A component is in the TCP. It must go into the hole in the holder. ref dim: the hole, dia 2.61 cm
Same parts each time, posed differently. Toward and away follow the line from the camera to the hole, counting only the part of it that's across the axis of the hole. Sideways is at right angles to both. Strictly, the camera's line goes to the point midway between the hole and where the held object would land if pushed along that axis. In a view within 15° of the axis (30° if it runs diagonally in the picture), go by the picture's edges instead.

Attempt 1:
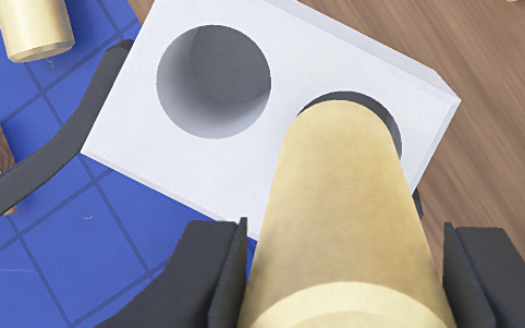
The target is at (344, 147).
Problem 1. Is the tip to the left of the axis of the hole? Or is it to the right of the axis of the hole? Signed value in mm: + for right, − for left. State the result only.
-1.6
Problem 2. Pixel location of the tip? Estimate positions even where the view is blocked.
(337, 154)

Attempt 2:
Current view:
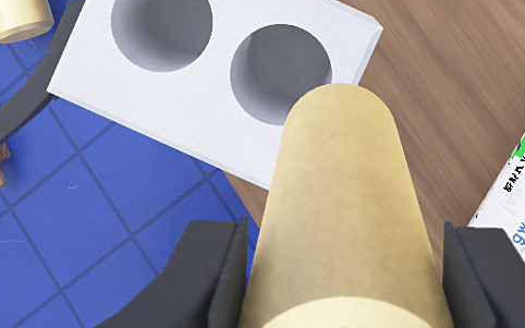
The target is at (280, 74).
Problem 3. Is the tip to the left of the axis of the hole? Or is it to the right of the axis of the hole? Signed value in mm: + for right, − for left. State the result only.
14.7
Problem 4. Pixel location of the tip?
(339, 136)

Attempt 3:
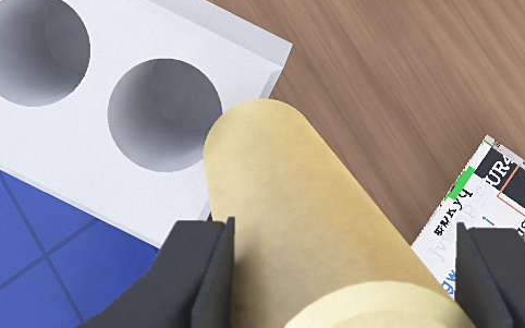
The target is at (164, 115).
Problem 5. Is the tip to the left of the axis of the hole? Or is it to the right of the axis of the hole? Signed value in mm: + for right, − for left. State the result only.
21.7
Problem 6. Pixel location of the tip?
(260, 153)

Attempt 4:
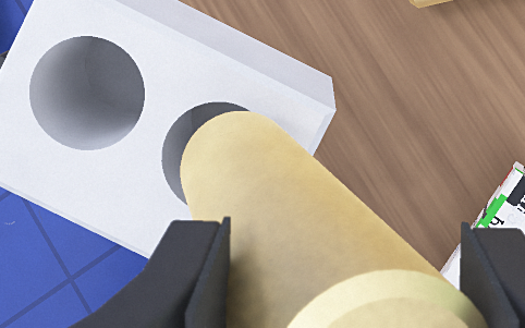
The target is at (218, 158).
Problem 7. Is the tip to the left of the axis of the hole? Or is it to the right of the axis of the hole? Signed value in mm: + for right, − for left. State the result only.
4.6
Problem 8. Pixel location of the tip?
(237, 166)

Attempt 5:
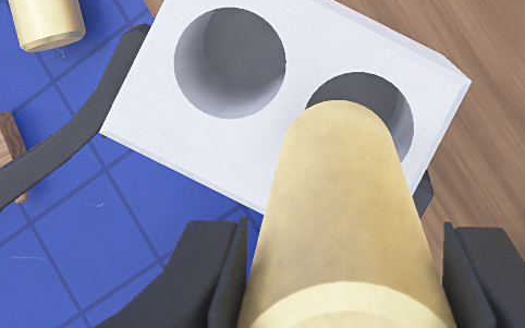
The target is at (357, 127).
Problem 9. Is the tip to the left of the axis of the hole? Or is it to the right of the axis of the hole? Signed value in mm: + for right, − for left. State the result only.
-4.7
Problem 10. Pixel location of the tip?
(337, 154)

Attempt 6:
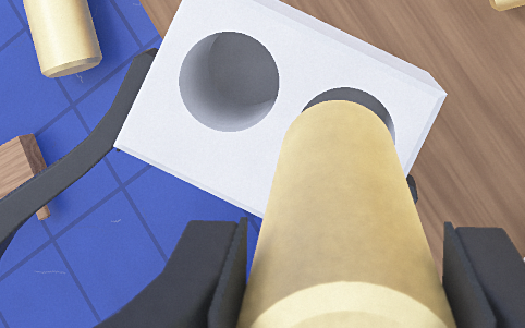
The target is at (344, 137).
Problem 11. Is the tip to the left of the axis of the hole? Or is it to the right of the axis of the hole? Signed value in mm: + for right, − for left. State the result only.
-1.6
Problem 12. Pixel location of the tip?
(337, 154)

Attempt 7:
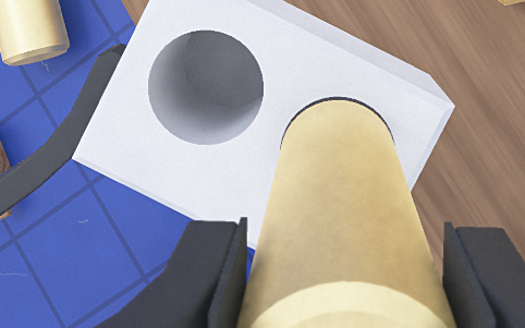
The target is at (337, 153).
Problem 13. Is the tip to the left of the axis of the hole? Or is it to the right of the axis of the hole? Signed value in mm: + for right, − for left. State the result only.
0.0
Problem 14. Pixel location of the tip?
(337, 154)
